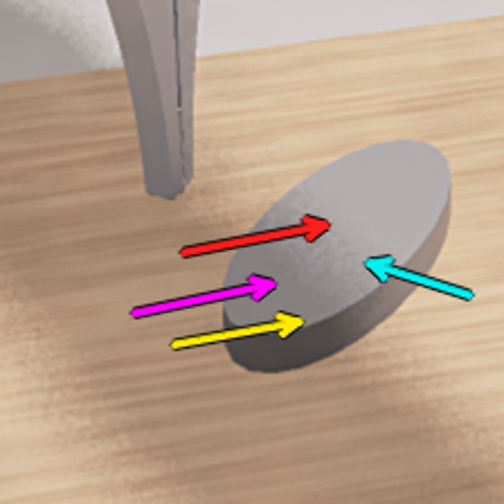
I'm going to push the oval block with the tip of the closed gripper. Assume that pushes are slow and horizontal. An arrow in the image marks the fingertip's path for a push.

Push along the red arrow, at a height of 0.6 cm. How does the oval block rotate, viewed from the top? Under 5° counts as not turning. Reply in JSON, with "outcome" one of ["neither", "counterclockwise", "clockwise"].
{"outcome": "clockwise"}
